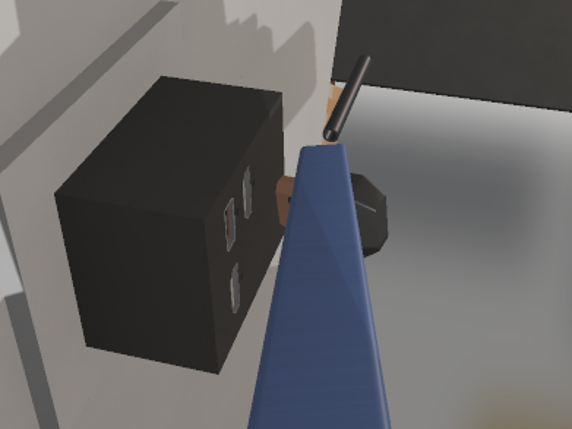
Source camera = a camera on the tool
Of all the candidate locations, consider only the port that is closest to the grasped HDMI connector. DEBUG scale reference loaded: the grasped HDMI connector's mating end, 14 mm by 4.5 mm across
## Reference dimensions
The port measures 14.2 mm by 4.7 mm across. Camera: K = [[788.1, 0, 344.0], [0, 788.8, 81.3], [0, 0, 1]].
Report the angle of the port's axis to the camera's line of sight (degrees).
73°
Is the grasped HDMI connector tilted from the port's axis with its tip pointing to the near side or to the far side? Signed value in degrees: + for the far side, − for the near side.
12
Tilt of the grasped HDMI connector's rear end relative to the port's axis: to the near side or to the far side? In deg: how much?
Near side, 12°
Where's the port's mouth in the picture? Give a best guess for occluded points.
(247, 194)
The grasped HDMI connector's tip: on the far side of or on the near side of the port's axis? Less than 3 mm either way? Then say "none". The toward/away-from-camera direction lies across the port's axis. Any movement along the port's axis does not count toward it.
none
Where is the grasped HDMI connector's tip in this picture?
(281, 202)
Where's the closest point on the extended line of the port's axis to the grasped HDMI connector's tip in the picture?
(281, 200)
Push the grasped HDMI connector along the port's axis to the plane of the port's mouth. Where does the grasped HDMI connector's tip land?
(247, 197)
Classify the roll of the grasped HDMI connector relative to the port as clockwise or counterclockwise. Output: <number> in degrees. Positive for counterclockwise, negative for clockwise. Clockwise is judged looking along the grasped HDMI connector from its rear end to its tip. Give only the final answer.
-2
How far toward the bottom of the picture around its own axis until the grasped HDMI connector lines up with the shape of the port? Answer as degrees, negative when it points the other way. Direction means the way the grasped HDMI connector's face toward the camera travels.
2
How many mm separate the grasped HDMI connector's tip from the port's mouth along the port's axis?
9.1 mm
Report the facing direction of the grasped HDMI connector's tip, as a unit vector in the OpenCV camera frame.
[-0.91, -0.12, 0.39]
